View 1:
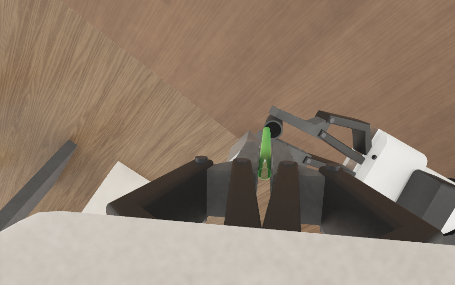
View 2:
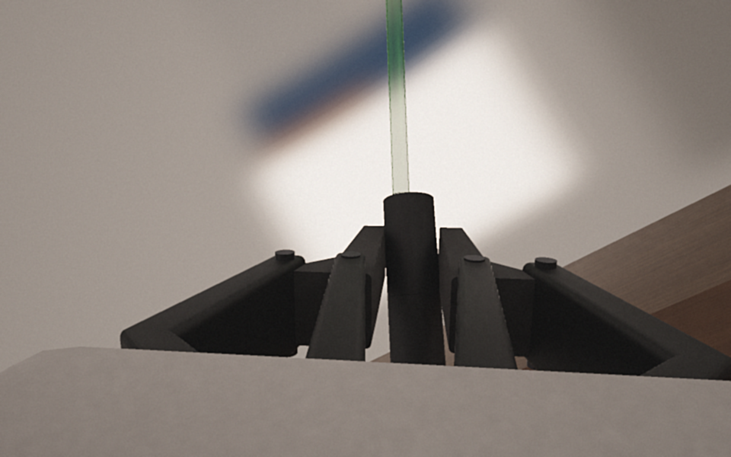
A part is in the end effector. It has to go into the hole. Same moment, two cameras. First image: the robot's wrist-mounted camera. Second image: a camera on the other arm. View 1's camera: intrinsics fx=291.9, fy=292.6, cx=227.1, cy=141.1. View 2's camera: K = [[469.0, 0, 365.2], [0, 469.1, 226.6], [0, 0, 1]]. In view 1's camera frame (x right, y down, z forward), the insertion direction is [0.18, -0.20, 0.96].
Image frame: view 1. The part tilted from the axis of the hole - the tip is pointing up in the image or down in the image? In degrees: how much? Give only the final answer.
Up, 0.1 degrees
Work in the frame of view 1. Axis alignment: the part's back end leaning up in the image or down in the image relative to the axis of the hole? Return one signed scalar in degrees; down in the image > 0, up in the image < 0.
0.1
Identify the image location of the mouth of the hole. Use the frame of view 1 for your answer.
(272, 129)
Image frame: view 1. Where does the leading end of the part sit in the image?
(266, 130)
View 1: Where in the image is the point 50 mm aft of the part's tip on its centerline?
(266, 142)
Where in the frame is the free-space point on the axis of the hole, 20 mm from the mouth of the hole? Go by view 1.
(272, 134)
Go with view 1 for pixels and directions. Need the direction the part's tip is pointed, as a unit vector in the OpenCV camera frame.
[0.14, -0.20, 0.97]
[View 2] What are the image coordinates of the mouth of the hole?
(408, 198)
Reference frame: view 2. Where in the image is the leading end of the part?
(401, 194)
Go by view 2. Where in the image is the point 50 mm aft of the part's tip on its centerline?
(395, 56)
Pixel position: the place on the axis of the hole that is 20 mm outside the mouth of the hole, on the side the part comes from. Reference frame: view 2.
(404, 140)
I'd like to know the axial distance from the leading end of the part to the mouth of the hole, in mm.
2.9 mm
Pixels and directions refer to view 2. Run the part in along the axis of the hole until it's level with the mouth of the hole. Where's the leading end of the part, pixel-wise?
(401, 202)
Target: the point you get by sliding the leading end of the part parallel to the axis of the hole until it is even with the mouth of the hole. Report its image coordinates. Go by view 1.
(266, 129)
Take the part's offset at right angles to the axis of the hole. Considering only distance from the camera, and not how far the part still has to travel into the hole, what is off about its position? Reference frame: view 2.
It is too far from the camera
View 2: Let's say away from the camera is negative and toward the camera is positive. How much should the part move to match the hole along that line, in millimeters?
+4.5 mm
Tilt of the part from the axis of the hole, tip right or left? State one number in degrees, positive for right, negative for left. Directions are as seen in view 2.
-1.0
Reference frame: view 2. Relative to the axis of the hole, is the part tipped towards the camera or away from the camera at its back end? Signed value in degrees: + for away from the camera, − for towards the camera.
-2.2
